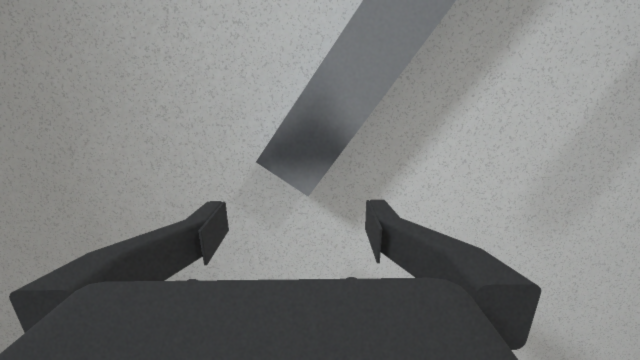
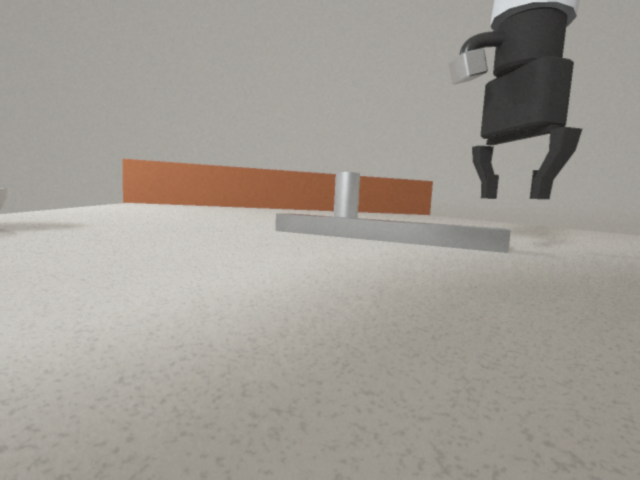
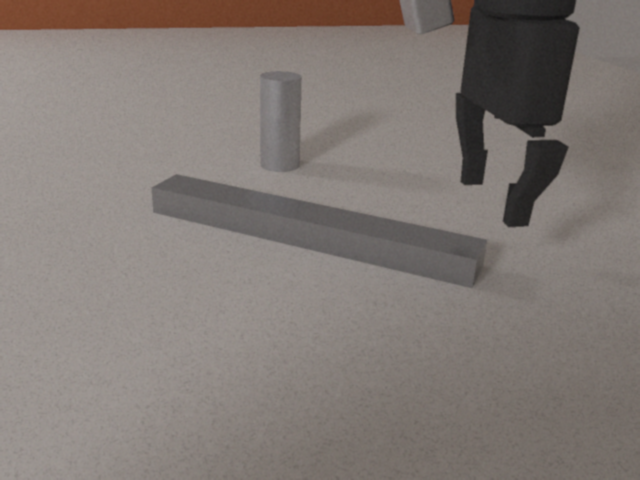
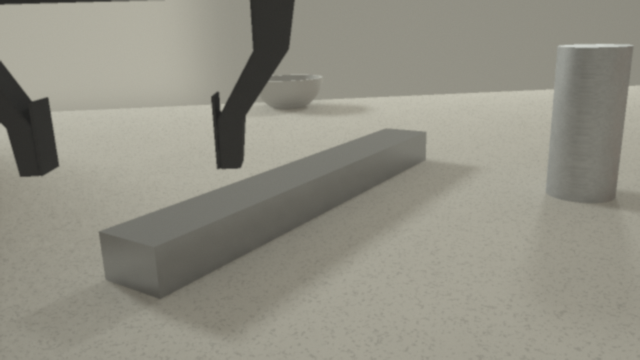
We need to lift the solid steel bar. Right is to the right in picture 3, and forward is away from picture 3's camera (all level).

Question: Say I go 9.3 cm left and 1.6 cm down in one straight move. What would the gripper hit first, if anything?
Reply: Nothing
